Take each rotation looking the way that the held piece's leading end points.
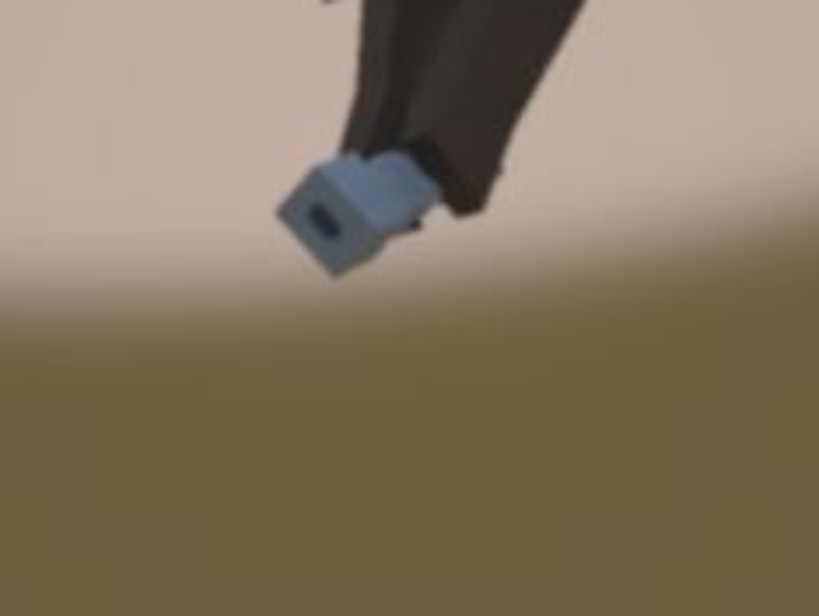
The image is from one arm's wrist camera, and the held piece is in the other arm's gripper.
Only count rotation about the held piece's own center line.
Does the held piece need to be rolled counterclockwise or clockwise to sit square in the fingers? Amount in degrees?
Counterclockwise, 27°
